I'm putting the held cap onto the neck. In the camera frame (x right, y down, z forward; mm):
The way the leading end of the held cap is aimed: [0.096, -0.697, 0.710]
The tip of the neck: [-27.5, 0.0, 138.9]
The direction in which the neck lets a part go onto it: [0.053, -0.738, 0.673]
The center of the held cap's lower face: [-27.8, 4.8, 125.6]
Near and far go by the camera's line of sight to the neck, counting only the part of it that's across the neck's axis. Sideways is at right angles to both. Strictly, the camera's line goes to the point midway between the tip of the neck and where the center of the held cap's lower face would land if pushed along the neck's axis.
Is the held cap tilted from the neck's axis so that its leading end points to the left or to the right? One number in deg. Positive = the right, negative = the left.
3

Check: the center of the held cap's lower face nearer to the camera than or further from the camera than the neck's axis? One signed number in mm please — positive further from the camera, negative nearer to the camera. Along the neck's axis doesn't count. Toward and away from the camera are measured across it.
-6.4

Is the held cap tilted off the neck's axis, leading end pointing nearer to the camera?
no

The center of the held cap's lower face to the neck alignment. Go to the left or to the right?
right
